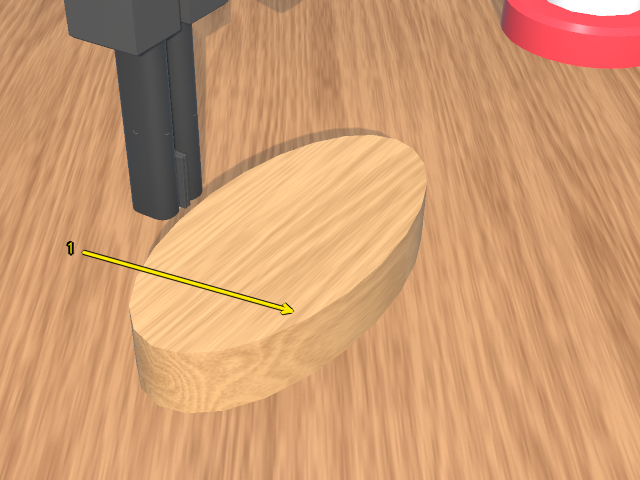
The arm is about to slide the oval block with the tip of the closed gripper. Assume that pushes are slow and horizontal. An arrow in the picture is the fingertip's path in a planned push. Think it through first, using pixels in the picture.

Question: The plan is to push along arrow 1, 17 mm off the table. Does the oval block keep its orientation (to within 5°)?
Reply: Center of mass: [292, 255]
Path: [83, 252] to [291, 310]
Looking along the push, its line passes 31 mm right of the center of mass.
Pushing on the right turns it counterclockwise.
Answer: No.
